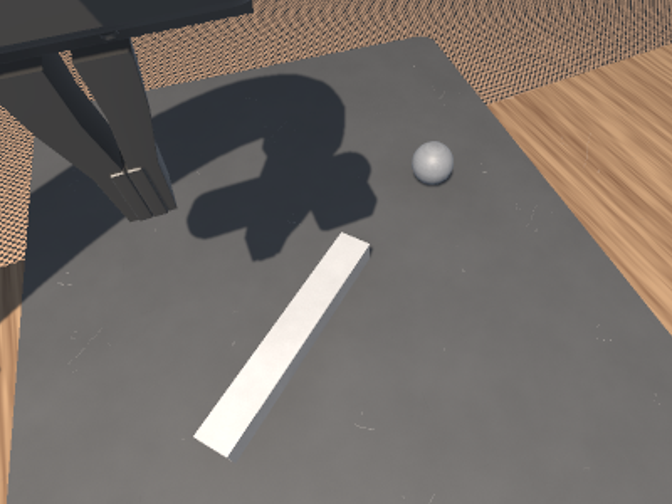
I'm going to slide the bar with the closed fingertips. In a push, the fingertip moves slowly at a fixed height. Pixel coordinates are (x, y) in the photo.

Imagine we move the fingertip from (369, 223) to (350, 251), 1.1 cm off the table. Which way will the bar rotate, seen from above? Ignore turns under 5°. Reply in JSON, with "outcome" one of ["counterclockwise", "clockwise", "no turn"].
{"outcome": "no turn"}
